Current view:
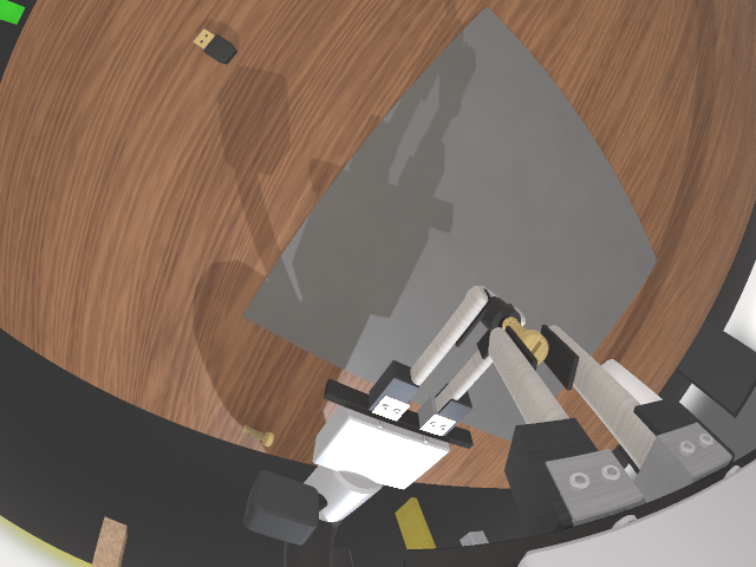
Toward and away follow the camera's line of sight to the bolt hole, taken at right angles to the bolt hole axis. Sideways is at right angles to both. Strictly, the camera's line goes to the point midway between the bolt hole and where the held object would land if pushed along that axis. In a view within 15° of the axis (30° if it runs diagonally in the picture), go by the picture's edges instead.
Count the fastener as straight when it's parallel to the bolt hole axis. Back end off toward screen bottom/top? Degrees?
Toward screen bottom, 4°

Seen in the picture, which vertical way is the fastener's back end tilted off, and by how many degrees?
Down, 4°

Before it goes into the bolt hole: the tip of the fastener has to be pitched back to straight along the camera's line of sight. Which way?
Toward the lens

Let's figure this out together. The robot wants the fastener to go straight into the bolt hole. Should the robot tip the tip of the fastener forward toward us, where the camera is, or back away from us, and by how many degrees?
Forward toward us, 6 degrees.

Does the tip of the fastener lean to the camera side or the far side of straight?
It leans to the far side, by 6°.

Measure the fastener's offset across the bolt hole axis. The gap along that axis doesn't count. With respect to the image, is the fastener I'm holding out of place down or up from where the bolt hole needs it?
up
